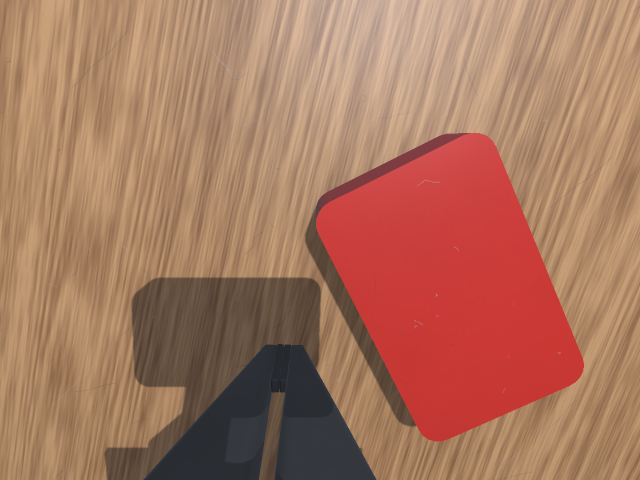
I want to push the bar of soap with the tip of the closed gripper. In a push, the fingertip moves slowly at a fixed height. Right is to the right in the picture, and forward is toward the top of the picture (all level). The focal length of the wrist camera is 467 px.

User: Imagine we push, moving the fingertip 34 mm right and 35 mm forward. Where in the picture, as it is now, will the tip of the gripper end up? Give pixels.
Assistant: (379, 255)

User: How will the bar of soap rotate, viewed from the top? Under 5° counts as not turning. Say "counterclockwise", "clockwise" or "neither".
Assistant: clockwise

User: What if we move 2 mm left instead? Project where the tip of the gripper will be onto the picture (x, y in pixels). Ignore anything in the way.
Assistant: (277, 349)
